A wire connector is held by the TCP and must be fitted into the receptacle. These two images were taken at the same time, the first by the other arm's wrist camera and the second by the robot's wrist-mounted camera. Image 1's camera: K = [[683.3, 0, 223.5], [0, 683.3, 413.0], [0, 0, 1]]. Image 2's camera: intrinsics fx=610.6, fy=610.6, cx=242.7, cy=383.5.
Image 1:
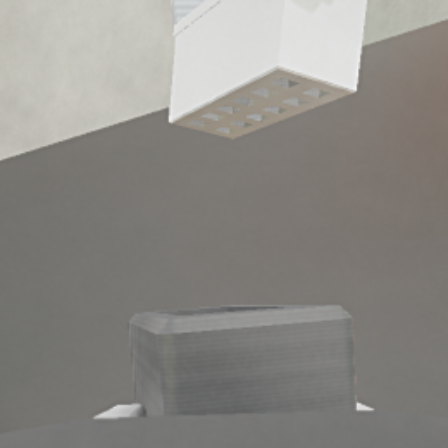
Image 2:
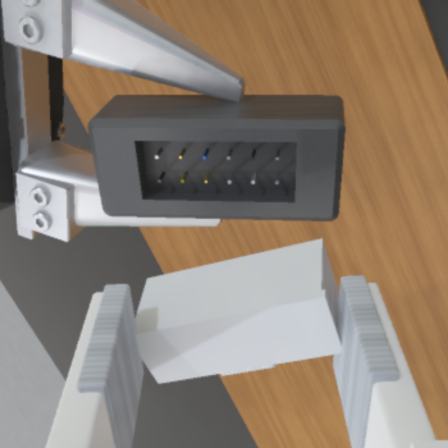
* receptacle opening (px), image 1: (210,310)
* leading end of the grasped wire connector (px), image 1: (251,109)
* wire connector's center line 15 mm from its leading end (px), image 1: (260,18)
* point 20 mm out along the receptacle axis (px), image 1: (200,184)
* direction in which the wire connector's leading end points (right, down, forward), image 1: [-0.10, 0.99, 0.13]
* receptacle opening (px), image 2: (216,172)
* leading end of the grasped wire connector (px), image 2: (242,284)
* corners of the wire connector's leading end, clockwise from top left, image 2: (147,277), (322,237), (338,291), (175,324)
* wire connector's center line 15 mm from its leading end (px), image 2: (235,333)
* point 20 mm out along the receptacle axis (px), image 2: (203,205)
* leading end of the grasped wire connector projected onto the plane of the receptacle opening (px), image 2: (256,218)
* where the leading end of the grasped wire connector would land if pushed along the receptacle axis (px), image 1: (264,304)
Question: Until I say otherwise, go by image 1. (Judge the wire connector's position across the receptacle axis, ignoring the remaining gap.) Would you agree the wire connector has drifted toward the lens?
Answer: No
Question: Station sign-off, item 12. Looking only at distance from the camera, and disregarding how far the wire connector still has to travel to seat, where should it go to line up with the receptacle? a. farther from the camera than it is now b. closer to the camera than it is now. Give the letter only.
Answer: b
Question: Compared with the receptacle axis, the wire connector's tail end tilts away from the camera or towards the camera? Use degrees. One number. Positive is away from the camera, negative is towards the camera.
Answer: +3
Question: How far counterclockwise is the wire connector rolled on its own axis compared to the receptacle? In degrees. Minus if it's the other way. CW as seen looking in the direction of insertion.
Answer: +17
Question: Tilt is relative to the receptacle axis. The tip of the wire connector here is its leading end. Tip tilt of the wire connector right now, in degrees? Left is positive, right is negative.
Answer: +10°
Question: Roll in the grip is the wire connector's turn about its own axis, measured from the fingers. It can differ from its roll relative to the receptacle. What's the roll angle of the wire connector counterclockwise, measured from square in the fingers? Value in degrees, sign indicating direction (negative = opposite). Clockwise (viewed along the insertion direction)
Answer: +18
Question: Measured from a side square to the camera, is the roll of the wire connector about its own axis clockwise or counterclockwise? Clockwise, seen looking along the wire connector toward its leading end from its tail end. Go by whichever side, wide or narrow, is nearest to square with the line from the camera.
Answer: counterclockwise
